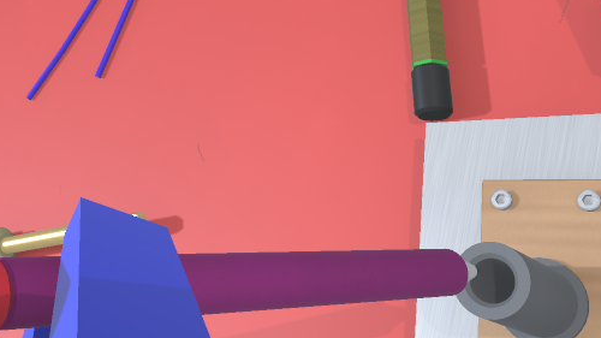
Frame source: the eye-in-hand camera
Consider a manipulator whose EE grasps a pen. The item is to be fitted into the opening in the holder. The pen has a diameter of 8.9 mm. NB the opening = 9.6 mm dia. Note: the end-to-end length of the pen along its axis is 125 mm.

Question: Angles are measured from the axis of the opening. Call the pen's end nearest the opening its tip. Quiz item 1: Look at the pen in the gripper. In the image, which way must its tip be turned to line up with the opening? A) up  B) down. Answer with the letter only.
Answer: B
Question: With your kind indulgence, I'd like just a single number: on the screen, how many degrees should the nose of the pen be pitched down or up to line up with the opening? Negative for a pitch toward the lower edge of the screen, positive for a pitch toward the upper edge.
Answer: -14°
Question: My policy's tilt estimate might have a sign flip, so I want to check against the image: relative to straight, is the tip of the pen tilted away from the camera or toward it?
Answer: The tip is tilted toward the camera.
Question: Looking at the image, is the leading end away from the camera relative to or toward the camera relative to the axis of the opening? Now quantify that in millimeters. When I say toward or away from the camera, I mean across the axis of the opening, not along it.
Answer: 3.1 mm toward
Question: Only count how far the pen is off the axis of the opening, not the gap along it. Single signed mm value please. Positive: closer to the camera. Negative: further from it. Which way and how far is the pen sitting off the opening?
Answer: 3.1
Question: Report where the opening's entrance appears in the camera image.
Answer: (490, 279)
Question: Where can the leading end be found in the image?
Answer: (478, 270)
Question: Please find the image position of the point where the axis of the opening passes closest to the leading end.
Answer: (462, 268)
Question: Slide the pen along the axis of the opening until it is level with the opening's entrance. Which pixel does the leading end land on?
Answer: (505, 282)
